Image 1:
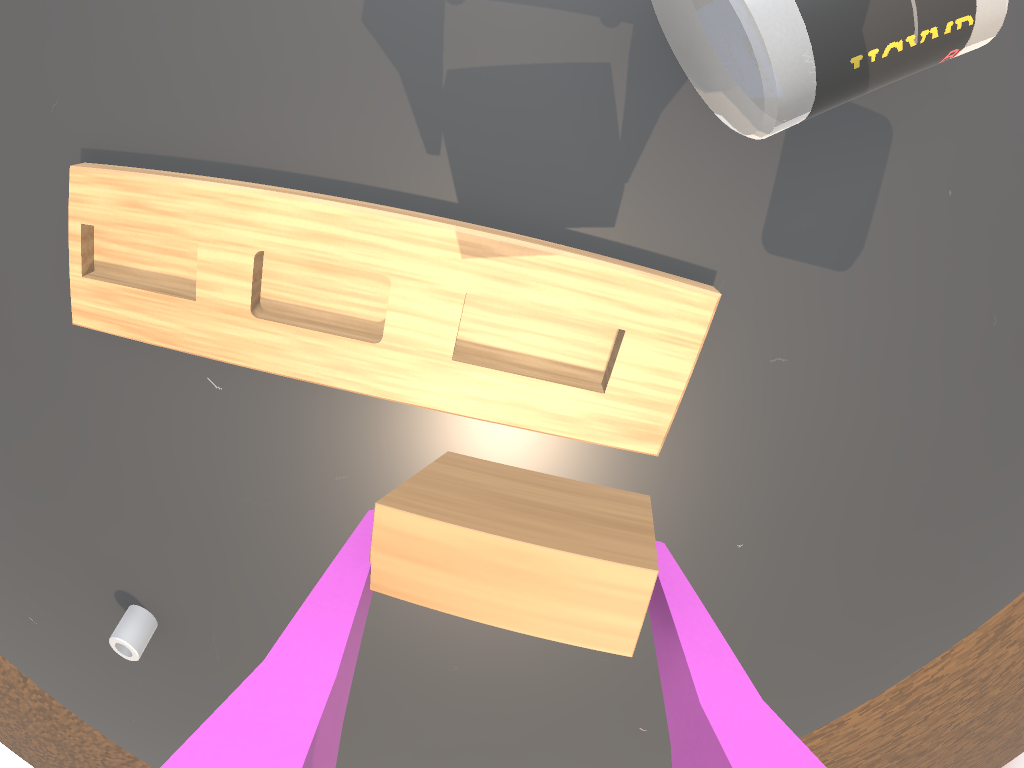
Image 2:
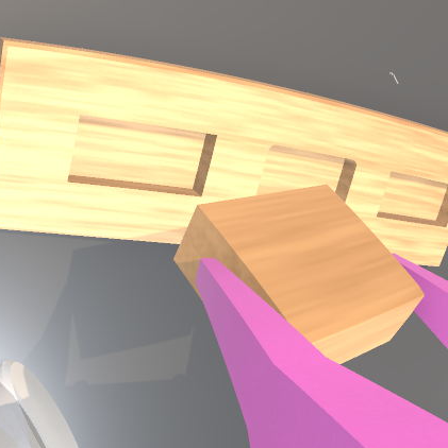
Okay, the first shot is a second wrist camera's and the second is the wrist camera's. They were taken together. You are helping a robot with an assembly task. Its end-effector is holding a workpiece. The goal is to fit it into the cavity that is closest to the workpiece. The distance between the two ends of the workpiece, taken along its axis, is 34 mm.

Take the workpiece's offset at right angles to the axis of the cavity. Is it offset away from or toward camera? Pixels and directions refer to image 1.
Away
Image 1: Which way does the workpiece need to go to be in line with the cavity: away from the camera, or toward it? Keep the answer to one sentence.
It needs to go toward the camera.
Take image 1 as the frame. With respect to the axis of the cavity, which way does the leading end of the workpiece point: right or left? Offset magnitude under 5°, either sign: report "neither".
Right
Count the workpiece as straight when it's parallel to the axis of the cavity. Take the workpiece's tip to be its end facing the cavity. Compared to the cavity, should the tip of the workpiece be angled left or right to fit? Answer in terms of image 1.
Left.
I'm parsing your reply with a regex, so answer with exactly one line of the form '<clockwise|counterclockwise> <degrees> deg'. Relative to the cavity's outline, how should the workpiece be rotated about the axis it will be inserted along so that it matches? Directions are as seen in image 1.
clockwise 5 deg
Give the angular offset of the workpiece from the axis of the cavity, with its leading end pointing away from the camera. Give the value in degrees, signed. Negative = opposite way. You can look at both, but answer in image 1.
+21
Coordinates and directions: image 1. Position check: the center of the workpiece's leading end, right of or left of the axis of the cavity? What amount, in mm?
Left, 2.1 mm
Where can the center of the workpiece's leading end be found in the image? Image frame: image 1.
(540, 508)
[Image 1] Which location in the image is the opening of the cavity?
(538, 345)
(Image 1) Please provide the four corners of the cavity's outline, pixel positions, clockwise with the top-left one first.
(466, 293), (625, 330), (604, 393), (451, 360)
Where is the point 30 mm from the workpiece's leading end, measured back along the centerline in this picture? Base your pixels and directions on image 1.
(509, 572)
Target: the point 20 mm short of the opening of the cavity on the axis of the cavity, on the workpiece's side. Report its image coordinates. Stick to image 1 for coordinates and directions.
(540, 374)
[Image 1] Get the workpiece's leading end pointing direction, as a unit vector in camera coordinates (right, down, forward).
[0.19, -0.10, 0.98]
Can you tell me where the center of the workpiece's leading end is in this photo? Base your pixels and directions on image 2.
(256, 219)
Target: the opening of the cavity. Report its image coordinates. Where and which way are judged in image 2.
(145, 157)
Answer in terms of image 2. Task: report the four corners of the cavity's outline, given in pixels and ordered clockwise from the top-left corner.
(79, 114), (217, 135), (201, 197), (67, 182)
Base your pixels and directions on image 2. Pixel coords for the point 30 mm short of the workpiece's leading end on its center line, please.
(342, 326)
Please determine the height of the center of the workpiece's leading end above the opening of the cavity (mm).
64.1 mm
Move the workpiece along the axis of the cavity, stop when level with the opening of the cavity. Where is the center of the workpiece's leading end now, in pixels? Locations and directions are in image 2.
(149, 132)
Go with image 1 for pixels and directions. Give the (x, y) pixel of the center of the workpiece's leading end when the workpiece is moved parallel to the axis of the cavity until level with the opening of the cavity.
(532, 369)
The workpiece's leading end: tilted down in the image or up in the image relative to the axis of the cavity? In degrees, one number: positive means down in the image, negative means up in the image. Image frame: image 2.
-18
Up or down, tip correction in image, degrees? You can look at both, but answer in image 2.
Down 18°
